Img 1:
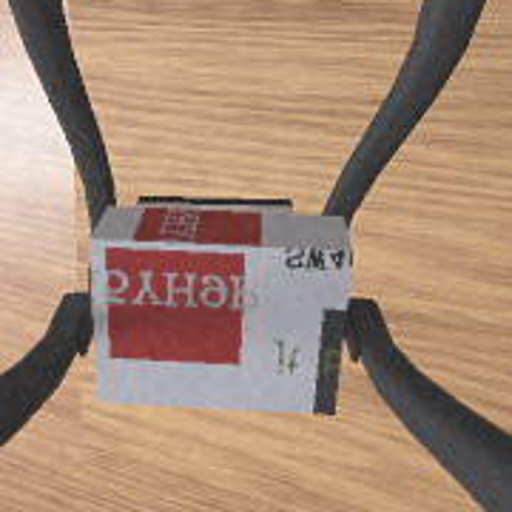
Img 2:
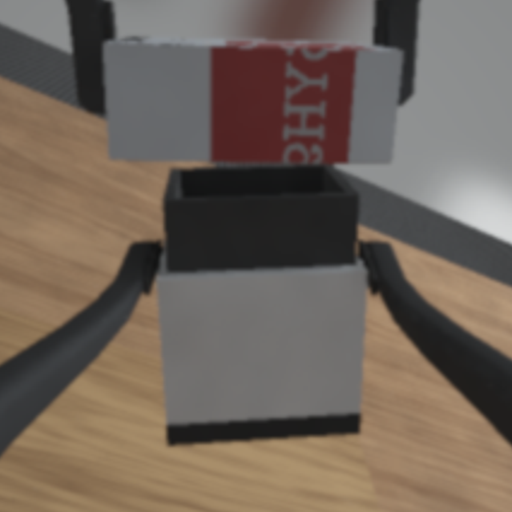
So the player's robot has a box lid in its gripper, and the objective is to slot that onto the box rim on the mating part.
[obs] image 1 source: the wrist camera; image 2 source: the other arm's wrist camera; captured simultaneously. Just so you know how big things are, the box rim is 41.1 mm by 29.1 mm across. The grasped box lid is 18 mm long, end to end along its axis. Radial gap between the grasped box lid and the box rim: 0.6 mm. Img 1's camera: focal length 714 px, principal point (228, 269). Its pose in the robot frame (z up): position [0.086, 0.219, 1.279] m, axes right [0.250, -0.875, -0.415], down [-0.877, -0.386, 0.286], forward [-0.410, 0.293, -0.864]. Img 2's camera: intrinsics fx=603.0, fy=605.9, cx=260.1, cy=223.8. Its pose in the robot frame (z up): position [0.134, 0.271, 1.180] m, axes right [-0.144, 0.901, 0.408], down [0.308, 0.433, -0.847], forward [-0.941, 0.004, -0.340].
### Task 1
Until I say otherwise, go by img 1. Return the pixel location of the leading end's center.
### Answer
(223, 288)
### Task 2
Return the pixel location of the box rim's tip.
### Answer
(208, 344)
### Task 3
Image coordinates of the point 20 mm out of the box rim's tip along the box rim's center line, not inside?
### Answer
(205, 392)
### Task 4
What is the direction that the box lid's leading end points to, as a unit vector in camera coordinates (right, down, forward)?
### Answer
[0.05, -0.41, 0.91]
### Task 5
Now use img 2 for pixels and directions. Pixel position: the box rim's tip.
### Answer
(256, 180)
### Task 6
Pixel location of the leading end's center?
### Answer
(247, 142)
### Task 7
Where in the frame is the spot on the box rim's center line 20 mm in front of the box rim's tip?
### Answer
(255, 91)
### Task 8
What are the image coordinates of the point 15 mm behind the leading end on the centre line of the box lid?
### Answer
(249, 60)
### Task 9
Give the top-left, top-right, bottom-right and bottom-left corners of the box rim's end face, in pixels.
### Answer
(170, 167), (332, 163), (359, 194), (162, 201)
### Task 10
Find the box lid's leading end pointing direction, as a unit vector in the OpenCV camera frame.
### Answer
[-0.03, 0.95, 0.32]
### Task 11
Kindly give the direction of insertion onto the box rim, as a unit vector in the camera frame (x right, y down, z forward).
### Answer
[0.01, 0.95, 0.32]
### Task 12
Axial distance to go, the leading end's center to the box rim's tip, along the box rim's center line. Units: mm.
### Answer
12.8 mm
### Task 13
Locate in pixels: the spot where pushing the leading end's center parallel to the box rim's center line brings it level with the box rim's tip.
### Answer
(248, 207)
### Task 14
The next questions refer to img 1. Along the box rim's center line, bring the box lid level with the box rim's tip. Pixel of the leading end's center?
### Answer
(223, 263)
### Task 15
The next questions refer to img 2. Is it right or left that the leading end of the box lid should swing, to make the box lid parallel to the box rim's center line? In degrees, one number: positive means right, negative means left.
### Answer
2.2
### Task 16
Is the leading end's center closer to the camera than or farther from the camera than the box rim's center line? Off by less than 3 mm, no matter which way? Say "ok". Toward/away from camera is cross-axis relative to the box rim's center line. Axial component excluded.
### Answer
closer
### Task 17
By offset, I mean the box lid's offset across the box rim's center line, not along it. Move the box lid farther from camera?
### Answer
Yes
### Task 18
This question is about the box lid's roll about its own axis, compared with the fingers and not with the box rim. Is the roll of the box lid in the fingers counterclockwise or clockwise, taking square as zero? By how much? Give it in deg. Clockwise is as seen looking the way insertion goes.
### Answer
clockwise, 0.6°
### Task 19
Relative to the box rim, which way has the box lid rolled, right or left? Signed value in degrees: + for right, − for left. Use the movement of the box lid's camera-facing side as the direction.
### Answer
-0.6
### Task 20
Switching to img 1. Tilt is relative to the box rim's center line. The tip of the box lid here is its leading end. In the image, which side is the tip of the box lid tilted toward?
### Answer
Right
